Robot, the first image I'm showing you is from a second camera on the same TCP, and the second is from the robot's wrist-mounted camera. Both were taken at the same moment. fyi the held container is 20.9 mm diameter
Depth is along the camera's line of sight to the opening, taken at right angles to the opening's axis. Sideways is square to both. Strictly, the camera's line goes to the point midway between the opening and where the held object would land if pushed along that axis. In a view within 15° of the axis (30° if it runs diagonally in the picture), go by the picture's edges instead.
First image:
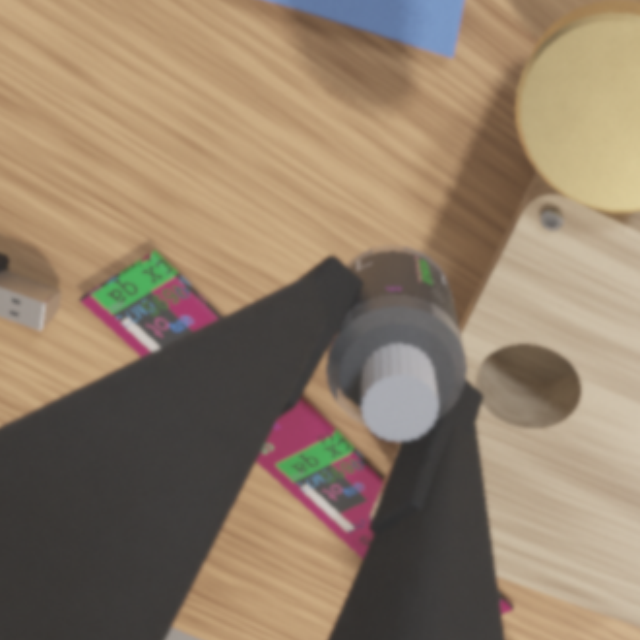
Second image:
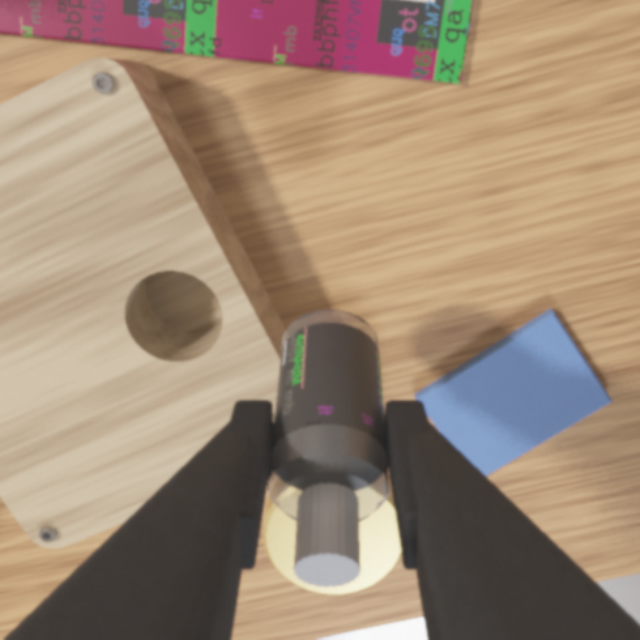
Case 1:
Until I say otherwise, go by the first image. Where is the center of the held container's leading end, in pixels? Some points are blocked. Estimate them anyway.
[393, 295]

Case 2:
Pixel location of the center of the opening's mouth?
[528, 387]

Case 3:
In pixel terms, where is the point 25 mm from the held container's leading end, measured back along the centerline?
[396, 342]

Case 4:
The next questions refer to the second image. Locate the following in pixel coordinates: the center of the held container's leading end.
[330, 339]

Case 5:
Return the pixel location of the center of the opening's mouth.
[173, 317]

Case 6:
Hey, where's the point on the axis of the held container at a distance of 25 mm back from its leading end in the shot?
[329, 433]

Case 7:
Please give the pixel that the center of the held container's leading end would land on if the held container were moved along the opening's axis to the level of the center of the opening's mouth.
[330, 319]

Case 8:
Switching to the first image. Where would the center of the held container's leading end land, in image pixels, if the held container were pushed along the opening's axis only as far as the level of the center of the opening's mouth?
[408, 265]

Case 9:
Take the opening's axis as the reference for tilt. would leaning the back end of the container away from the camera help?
yes

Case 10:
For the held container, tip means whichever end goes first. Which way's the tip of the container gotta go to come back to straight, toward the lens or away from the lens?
Toward

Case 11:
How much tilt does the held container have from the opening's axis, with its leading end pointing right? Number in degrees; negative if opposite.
-11

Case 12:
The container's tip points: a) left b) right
a

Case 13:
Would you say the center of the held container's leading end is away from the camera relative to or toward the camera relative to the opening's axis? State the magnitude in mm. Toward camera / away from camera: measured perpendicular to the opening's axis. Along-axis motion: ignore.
19.8 mm toward

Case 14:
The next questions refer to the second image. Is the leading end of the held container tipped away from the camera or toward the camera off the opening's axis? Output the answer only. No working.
Toward

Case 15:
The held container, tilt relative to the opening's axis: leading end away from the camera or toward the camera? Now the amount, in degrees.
20 degrees toward
